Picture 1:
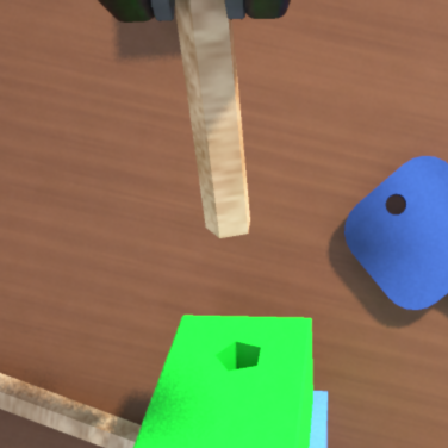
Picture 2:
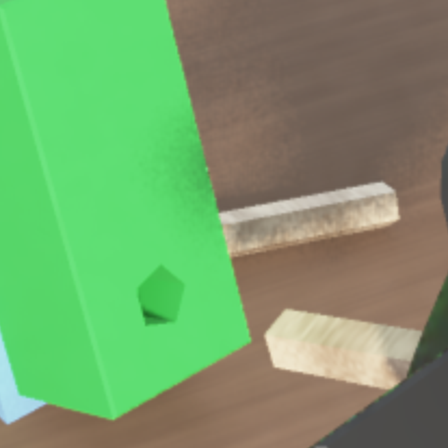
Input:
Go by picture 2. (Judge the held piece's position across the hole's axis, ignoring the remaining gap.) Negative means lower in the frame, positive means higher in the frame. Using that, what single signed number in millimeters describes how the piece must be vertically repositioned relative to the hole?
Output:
+2.4 mm
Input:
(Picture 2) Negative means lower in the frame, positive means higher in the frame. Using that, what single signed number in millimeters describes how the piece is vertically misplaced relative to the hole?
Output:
-2.4 mm
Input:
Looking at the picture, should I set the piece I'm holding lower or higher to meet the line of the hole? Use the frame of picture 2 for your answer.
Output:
higher
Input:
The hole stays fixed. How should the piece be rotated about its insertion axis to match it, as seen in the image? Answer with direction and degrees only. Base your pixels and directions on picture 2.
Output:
clockwise 3.7 degrees
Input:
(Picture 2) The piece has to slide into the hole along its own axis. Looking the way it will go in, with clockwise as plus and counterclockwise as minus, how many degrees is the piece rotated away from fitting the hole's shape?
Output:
-3.7°
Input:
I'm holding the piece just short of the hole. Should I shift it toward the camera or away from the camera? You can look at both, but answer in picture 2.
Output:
I should shift it toward the camera.
